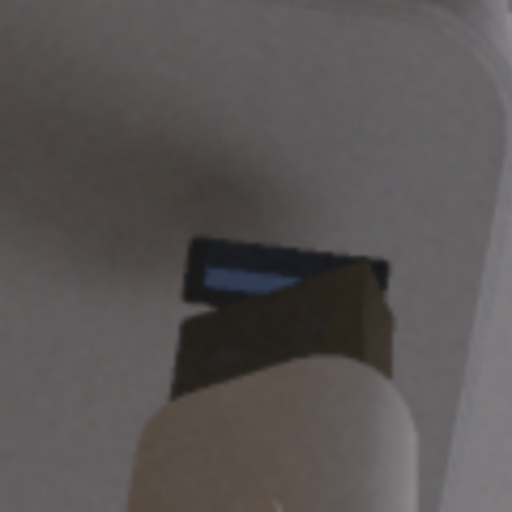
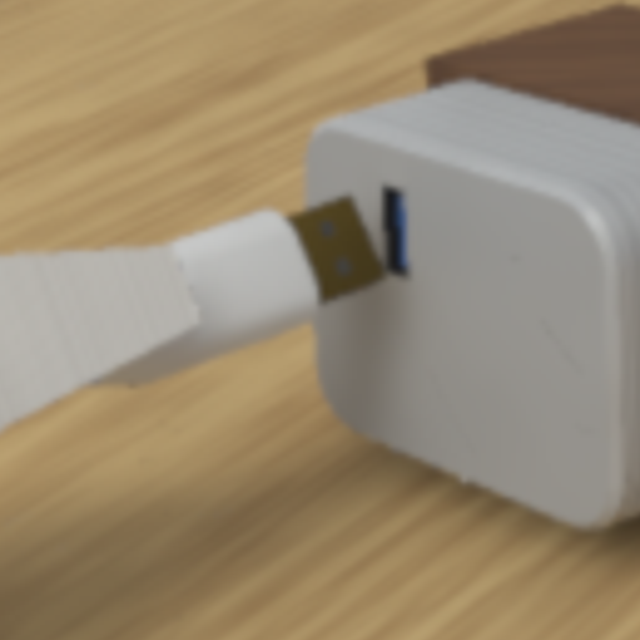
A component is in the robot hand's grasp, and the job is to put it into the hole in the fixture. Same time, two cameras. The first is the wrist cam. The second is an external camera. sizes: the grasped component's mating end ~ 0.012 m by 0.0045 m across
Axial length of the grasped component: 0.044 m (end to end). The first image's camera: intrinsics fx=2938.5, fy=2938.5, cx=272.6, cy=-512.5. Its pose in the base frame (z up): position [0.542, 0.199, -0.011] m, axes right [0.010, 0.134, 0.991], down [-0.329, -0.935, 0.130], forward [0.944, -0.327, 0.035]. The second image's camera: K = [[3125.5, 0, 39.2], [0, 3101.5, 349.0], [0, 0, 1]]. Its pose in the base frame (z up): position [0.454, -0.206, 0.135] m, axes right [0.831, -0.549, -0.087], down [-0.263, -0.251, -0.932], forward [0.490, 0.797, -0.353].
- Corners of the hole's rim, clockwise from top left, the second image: (380, 183), (404, 191), (409, 280), (385, 272)
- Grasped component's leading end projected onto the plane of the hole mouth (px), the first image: (287, 270)
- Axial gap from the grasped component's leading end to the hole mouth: 4.9 mm
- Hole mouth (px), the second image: (394, 231)
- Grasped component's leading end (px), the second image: (361, 239)
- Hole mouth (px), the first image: (285, 281)
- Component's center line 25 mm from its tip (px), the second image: (204, 296)
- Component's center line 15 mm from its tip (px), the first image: (272, 478)
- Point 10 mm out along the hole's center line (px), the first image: (284, 383)
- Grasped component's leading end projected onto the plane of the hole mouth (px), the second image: (391, 230)
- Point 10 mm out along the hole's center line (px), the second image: (334, 250)
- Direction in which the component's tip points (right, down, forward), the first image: [0.06, -0.31, 0.95]
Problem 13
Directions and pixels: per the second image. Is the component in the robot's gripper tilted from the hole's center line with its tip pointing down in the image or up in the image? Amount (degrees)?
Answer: Up, 2°
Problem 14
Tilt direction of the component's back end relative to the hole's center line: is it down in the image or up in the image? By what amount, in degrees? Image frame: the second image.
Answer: Down, 2°
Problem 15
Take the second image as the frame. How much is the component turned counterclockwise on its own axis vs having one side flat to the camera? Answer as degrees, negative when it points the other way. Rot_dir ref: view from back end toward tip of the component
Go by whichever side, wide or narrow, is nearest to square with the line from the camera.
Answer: 5
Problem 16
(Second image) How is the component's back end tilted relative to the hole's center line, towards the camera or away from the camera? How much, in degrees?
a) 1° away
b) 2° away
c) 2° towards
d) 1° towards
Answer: b
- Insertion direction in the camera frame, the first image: [0.01, -0.33, 0.94]
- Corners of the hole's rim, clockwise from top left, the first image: (190, 235), (392, 260), (380, 327), (180, 302)
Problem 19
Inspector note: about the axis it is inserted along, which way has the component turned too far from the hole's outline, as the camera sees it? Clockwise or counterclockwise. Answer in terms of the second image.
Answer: counterclockwise
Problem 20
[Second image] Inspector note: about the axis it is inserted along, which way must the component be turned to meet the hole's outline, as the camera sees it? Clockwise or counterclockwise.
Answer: clockwise
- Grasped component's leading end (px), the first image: (287, 318)
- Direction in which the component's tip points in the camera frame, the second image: [0.83, -0.30, 0.46]
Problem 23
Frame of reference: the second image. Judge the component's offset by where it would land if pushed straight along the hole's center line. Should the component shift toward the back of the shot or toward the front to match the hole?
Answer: Toward the front
